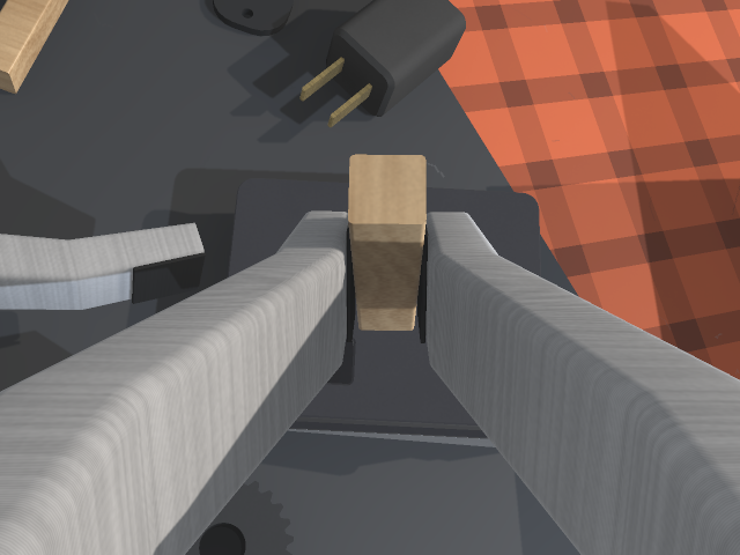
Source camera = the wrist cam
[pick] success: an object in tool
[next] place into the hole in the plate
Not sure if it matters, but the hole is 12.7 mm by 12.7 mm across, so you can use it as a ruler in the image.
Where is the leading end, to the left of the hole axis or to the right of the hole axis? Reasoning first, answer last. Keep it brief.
Leading end at (386, 304), hole at (329, 359)
Gap along the axis ≈ 49.0 mm
Pushed straight in, it lands at (376, 361)
Its miss has a component of 47.6 px to the right
Scale that way ≈ 3.68 px/mm
Offset = 47.6 / 3.68 = 12.9 mm
So: Right
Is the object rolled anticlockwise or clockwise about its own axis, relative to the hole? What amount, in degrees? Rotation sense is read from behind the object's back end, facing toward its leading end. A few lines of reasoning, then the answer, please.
Across its leading end, its midline runs from (359, 303) to (414, 304)
Matched to the hole, that would run from (359, 303) to (413, 305)
So it's rolled about 2° anticlockwise
So: Anticlockwise, 2°
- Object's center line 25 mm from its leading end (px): (386, 260)
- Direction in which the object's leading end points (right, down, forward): [0.02, 0.36, 0.93]
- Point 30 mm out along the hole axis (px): (327, 326)
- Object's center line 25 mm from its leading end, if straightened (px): (393, 261)
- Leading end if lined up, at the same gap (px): (326, 301)
